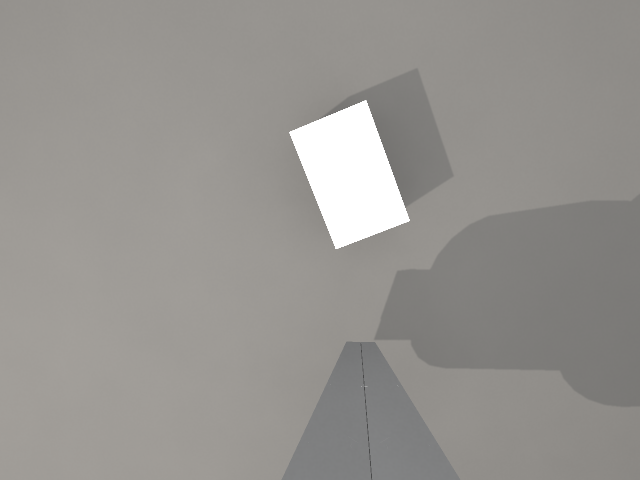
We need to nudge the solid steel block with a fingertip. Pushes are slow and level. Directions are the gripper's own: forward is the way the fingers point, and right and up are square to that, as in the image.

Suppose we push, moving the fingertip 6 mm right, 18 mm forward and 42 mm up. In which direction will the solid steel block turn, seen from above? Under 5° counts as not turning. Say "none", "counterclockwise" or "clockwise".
counterclockwise
